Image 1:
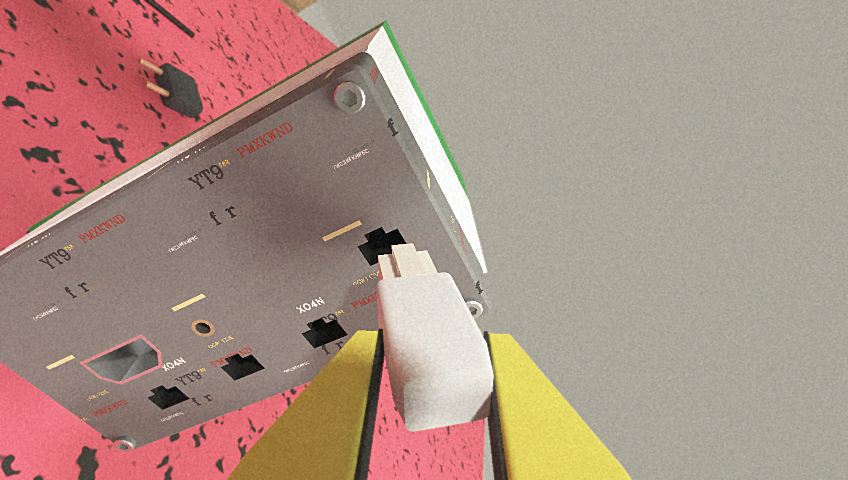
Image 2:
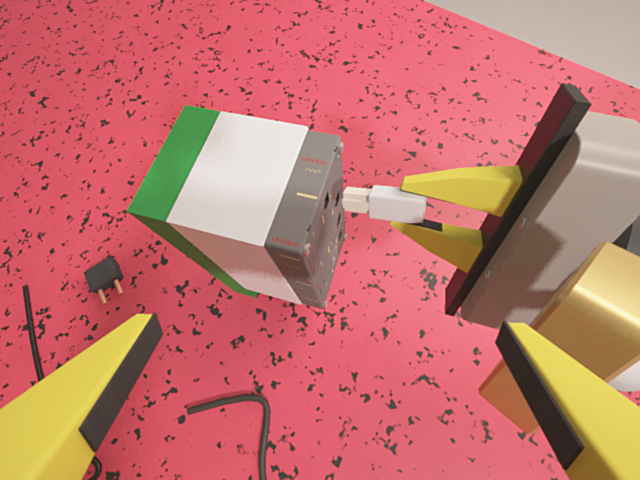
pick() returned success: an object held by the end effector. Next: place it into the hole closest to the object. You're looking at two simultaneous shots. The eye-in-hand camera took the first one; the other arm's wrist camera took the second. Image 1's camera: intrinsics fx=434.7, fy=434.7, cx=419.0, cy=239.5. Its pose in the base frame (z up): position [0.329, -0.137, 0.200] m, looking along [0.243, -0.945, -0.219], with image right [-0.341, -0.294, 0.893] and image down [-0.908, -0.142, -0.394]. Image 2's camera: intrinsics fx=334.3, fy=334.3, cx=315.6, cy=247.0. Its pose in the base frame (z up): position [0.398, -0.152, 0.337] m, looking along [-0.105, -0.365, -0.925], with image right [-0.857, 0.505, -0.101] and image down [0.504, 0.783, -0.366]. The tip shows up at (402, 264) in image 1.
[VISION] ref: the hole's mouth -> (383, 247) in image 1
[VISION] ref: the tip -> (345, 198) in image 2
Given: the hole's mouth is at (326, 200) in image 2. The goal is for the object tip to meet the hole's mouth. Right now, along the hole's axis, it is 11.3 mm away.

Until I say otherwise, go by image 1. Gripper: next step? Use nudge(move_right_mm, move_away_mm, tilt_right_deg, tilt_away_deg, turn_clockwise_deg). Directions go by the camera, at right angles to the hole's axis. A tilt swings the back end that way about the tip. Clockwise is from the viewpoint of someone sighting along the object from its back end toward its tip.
nudge(-5.1, 2.6, -10, 6, -26)
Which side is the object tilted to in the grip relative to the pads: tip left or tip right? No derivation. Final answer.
Left
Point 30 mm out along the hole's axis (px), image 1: (374, 325)
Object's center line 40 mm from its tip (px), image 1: (444, 386)
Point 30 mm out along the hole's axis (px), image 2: (377, 211)
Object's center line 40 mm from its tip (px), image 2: (418, 206)
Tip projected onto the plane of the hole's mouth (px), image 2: (326, 194)
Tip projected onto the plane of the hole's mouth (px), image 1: (403, 240)
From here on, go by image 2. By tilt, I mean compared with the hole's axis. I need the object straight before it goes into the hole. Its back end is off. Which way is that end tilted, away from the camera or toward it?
Toward the camera.
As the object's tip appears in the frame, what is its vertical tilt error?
Tip tilted down
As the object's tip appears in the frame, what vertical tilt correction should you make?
Tip tilted up
